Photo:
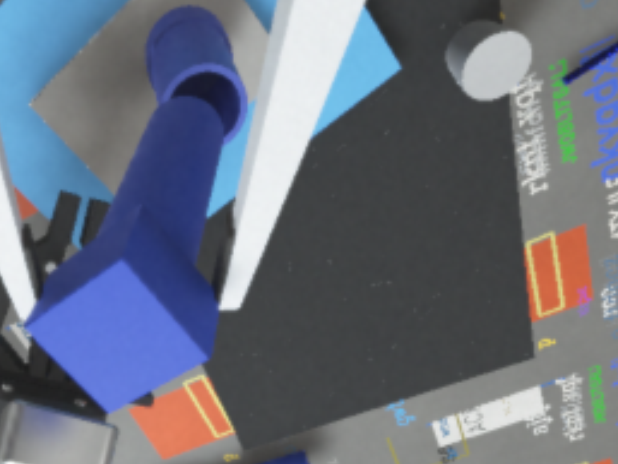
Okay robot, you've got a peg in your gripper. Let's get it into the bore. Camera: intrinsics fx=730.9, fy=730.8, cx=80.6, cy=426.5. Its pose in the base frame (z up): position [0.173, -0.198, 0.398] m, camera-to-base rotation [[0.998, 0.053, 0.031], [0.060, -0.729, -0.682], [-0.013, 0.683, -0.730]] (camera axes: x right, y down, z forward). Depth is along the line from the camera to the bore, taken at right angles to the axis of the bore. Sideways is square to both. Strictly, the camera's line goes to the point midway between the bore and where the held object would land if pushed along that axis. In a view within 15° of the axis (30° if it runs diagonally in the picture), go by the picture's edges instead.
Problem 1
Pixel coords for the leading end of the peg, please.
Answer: (184, 137)
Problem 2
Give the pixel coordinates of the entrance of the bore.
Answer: (203, 110)
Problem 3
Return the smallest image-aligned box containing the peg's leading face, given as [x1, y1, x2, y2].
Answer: [145, 96, 224, 175]
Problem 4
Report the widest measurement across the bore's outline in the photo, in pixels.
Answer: 79 px
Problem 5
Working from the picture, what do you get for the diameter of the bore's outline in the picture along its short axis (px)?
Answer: 70 px
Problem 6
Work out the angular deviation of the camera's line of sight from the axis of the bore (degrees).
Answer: 21 degrees
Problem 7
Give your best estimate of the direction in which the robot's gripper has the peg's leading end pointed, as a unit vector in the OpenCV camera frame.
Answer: [0.23, -0.65, 0.72]
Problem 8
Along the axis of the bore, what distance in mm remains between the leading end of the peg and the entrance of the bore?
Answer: Can't tell exactly from this far: about 20 to 54 mm. A closer look would help.
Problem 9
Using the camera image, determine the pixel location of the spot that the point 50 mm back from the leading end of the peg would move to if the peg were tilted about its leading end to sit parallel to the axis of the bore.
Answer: (199, 200)
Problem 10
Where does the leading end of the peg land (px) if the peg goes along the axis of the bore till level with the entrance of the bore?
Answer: (175, 97)
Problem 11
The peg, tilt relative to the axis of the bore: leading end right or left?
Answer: right
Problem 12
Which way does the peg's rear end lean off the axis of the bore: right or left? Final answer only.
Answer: left
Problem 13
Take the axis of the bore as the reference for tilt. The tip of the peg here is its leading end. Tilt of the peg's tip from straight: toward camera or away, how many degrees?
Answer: Away, 5°
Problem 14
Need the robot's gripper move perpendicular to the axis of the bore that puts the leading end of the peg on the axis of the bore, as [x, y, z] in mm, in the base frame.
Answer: [12.1, -4.1, 0.0]
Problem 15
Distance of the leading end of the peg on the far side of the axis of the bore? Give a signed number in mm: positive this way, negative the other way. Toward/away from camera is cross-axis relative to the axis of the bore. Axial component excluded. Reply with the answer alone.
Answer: -9
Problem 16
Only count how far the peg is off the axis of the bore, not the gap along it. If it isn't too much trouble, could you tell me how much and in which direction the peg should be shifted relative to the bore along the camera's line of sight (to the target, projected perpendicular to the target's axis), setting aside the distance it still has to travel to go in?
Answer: 9 mm away from the camera
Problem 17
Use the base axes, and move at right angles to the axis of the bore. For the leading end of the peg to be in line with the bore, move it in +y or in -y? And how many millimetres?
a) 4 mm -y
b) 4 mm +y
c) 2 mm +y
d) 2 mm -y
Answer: a
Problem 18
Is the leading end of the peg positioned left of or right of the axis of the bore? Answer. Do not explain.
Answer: left
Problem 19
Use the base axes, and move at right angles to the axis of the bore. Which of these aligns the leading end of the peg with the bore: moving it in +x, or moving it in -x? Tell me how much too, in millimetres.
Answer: +x, 12 mm
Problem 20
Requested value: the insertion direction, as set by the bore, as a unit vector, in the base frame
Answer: [0.00, 0.00, -1.00]
